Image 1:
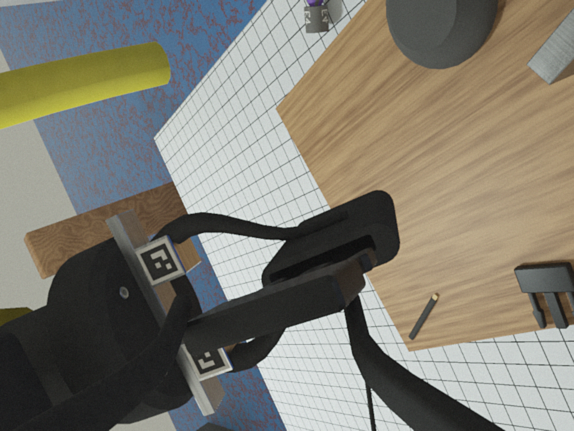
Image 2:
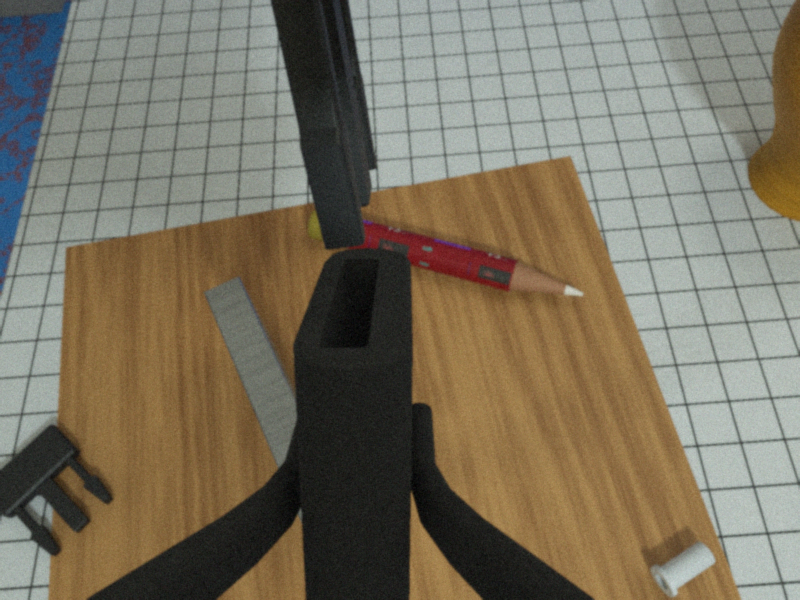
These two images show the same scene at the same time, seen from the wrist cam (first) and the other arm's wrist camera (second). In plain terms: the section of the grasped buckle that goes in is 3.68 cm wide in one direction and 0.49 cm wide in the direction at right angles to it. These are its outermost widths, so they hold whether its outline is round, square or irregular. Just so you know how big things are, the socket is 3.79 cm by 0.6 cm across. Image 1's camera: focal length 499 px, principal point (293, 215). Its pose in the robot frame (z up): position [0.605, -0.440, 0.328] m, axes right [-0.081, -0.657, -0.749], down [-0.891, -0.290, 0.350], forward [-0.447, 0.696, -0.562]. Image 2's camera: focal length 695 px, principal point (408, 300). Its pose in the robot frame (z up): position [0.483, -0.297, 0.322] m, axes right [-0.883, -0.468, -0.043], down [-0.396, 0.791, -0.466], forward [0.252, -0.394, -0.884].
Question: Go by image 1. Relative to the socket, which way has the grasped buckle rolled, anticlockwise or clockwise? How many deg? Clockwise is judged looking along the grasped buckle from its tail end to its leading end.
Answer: 1.2° clockwise

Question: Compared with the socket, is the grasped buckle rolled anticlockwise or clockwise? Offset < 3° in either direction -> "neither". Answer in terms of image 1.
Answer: neither

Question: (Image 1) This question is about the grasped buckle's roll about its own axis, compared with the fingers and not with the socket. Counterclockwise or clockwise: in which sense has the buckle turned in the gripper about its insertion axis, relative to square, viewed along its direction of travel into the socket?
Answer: Counterclockwise

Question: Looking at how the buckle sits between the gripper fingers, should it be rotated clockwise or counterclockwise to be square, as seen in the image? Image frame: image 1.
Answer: Clockwise

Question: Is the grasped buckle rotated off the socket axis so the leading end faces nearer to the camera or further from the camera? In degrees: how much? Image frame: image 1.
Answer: 0.2° further

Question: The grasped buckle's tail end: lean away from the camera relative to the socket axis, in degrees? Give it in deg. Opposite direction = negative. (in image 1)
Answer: -0.2

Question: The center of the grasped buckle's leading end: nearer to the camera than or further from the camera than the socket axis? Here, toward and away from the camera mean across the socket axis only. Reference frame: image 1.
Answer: Nearer
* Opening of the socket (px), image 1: (321, 262)
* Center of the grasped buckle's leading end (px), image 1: (325, 271)
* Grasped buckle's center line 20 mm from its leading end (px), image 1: (302, 287)
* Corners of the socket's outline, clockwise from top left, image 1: (267, 275), (370, 233), (377, 249), (275, 290)
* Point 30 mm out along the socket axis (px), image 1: (308, 293)
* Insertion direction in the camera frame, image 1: [0.17, -0.19, 0.97]
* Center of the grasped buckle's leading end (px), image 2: (354, 200)
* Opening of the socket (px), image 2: (354, 295)
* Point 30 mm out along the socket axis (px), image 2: (350, 79)
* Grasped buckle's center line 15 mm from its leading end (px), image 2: (334, 94)
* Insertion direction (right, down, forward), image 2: [-0.01, 0.94, 0.34]
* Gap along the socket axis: 13.4 mm
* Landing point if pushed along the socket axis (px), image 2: (355, 289)
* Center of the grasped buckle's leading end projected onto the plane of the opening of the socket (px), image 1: (329, 259)
